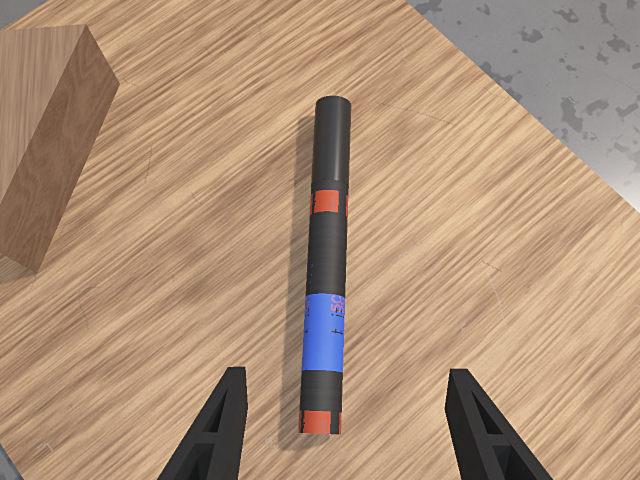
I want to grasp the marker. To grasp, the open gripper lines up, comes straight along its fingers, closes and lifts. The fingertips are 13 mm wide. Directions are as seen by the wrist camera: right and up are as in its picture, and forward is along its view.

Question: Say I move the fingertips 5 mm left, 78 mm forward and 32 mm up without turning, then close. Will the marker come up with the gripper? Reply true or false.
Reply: false

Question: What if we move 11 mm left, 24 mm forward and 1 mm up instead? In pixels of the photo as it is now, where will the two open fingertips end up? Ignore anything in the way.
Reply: (219, 364) and (391, 365)

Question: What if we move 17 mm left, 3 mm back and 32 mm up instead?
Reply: (176, 262) and (380, 264)

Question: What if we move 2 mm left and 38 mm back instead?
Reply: (212, 439) and (482, 441)
